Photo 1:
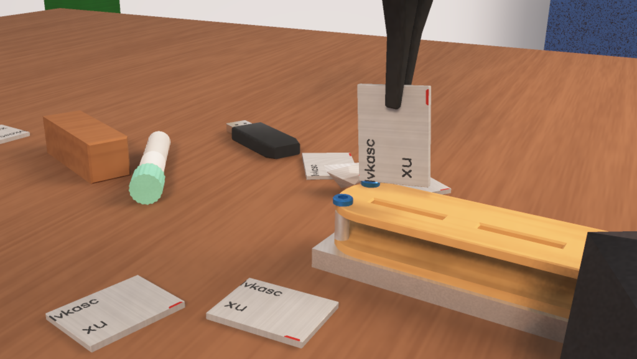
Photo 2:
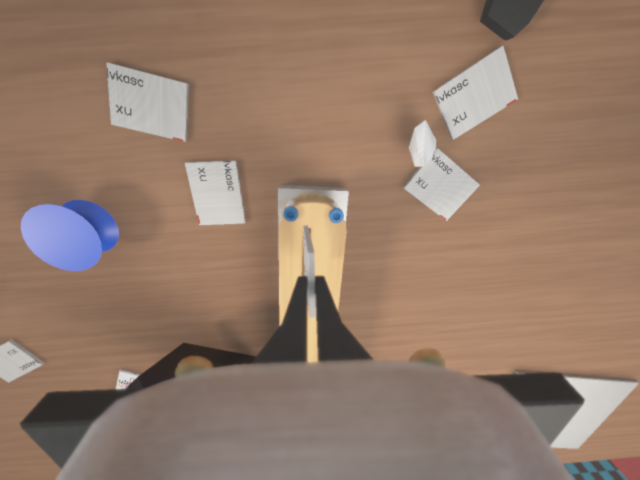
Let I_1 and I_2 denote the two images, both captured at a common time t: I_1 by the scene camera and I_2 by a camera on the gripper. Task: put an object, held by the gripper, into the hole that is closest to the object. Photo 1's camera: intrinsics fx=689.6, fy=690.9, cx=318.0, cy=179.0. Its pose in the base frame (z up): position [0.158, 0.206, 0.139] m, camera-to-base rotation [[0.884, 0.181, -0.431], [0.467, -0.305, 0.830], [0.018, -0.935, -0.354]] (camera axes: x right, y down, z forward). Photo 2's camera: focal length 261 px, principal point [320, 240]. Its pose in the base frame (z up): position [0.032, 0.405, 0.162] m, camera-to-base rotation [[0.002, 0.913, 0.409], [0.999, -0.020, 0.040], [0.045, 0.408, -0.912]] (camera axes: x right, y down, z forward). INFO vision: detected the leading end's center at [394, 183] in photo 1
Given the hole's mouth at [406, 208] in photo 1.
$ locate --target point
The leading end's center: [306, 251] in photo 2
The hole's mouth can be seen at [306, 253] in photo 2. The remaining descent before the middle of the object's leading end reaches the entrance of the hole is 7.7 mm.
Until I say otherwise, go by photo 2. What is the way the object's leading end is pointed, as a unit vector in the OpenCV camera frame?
[-0.11, -0.32, 0.94]
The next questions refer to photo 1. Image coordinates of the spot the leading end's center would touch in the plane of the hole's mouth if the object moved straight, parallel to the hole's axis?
[392, 205]
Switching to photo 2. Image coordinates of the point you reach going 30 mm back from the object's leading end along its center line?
[311, 283]
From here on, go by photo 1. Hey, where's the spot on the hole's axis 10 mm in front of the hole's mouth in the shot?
[408, 179]
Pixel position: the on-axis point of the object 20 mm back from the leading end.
[393, 122]
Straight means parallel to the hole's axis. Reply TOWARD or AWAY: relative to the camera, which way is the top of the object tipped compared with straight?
AWAY
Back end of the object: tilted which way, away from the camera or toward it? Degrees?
Away from the camera, 5°
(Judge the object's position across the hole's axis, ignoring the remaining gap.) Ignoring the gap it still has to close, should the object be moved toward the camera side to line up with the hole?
Yes
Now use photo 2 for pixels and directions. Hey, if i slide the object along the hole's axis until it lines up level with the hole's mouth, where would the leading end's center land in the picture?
[306, 244]
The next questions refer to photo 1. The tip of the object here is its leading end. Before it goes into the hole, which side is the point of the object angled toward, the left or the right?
It's angled toward the right.
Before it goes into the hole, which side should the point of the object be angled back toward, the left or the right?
It should be angled back toward the left.
